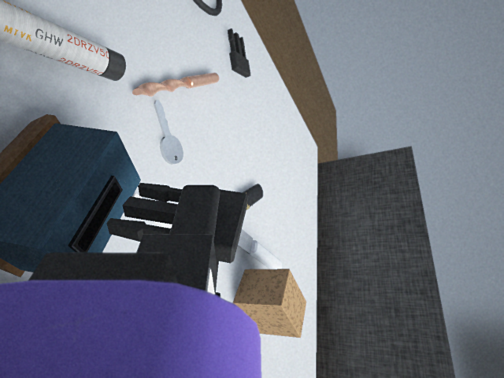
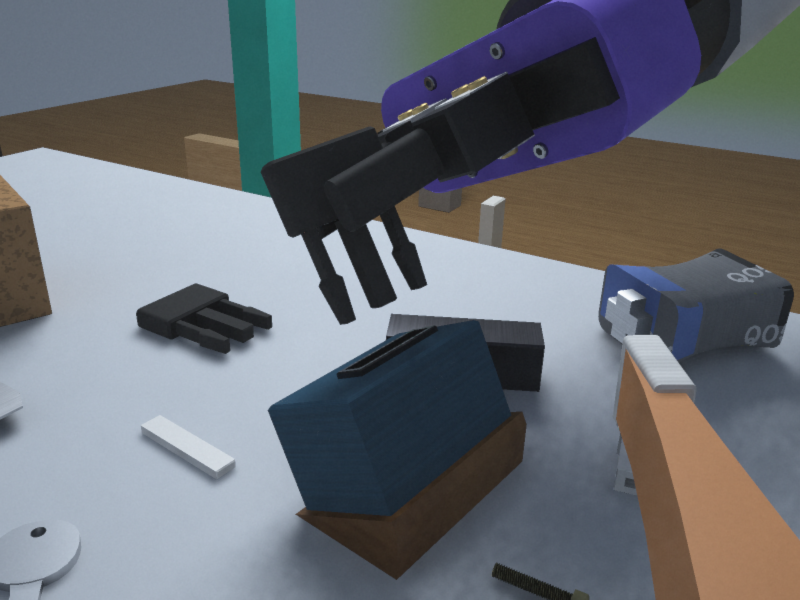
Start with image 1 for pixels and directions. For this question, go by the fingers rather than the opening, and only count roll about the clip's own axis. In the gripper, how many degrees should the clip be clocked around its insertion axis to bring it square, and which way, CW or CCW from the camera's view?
6° CCW
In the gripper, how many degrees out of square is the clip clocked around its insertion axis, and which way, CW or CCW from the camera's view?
6° CW
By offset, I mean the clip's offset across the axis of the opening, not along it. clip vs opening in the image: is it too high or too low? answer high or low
high
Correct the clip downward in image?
Yes
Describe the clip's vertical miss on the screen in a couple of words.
Too far up
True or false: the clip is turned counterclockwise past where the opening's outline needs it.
False
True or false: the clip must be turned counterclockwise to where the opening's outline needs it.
True
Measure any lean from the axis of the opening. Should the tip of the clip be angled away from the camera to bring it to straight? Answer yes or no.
yes
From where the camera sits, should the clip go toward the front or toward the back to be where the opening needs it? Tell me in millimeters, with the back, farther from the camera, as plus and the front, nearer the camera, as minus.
+5 mm
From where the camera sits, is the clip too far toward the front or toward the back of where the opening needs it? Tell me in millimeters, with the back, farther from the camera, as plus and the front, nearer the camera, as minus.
-5 mm
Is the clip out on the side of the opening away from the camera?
No
